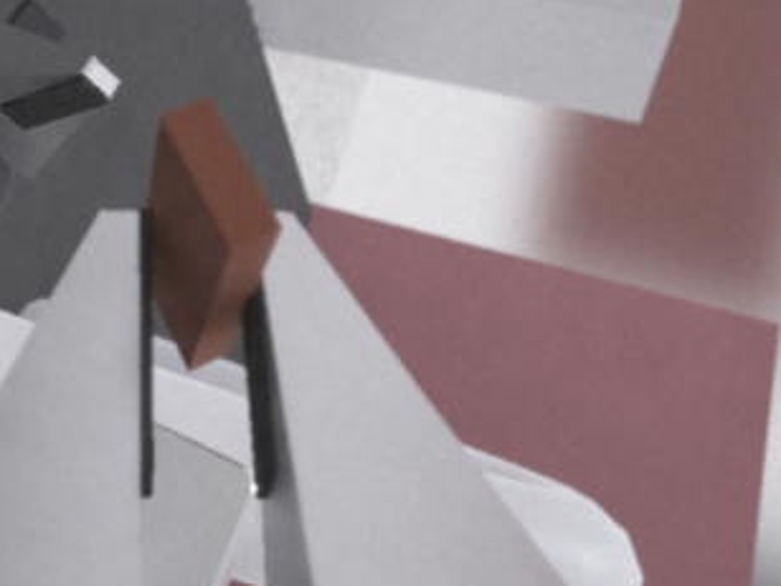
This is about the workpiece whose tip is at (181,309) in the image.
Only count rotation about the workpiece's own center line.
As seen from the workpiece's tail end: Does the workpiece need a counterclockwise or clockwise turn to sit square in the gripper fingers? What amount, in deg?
clockwise, 25°
